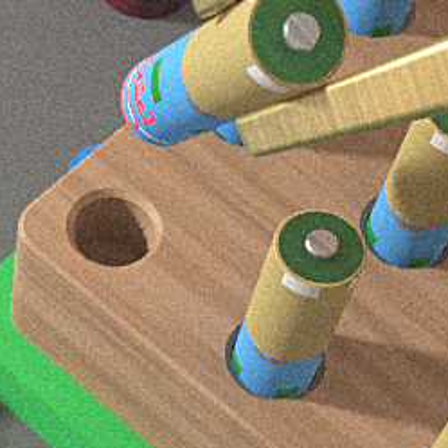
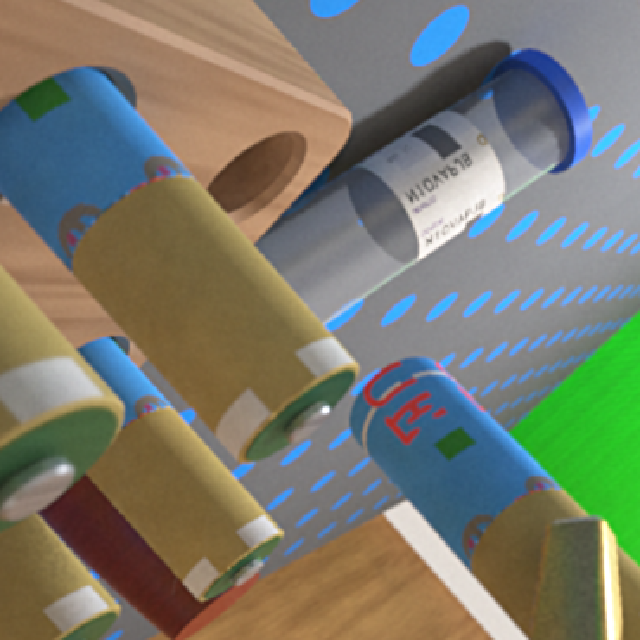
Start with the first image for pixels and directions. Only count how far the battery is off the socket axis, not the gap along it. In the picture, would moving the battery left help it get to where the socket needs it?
Yes
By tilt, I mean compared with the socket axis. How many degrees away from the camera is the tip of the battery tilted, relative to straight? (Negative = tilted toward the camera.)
26°
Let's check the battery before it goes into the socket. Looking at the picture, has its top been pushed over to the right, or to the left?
Right
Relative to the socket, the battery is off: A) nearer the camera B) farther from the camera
B
